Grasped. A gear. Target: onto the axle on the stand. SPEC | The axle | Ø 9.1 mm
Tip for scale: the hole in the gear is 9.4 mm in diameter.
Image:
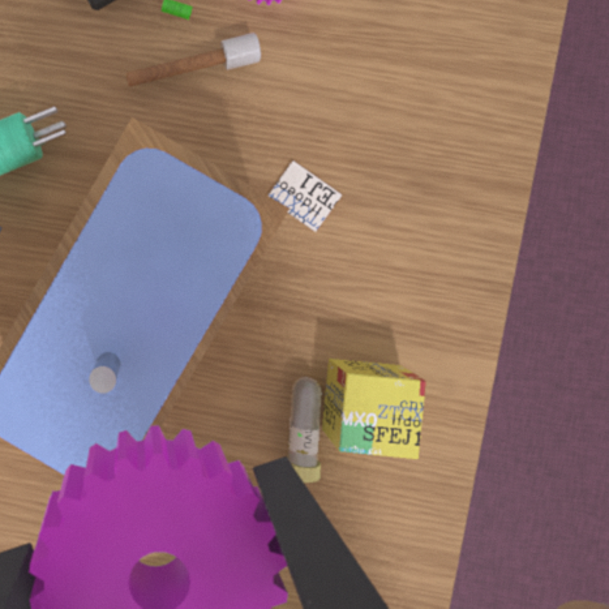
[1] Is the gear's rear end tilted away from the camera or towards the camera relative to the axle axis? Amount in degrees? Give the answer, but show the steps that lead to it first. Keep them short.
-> Leading end at (155, 539)
10 mm back along its center line: (158, 575)
If it were straight, that would be at (155, 576)
The difference has a component of 1.1 px towards the camera
At about 6.31 px/mm, that's 1.1 / 6.31 = 0.2 mm
Its rear end leans asin(0.2 / 10) = 1° that way, so its leading end points away from the camera
=> Towards, 1 degree

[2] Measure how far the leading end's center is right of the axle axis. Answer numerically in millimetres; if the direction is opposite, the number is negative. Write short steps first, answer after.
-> Leading end at (155, 539), axle at (102, 379)
Gap along the axis ≈ 90.0 mm
Pushed straight on, it lands at (158, 385)
Its miss has a component of 55.5 px right
Scale that way ≈ 2.97 px/mm
Offset = 55.5 / 2.97 = 18.7 mm
=> 18.7

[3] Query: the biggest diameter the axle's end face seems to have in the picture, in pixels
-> 27 px

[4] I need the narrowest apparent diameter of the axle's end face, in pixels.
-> 27 px

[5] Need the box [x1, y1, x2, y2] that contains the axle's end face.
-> [89, 366, 116, 393]

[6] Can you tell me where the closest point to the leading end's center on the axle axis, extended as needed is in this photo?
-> (48, 527)
